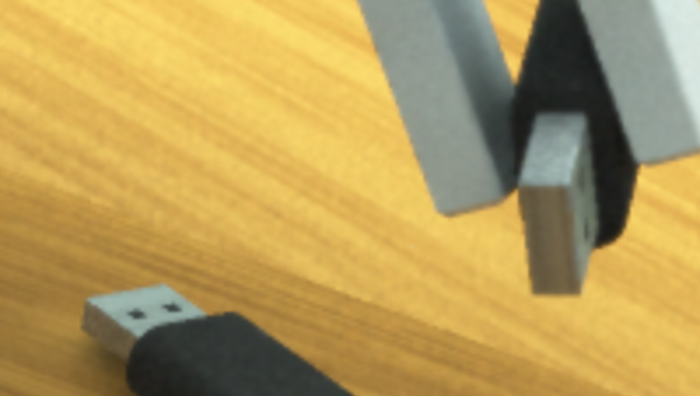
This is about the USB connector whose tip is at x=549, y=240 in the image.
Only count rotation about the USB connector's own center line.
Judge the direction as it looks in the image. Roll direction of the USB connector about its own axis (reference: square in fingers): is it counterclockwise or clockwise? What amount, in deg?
clockwise, 17.6°
